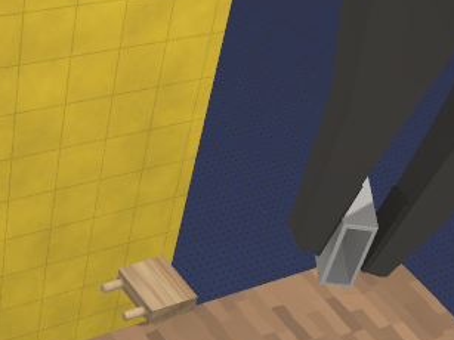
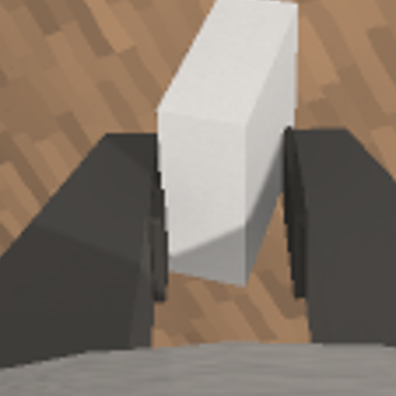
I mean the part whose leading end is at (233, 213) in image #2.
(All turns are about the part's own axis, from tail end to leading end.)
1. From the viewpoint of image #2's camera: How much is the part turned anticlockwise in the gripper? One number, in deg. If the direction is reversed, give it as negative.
-17
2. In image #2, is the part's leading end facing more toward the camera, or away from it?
Away
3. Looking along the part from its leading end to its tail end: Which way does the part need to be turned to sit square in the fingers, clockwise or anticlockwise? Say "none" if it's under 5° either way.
Clockwise
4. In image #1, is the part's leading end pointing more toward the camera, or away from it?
Toward
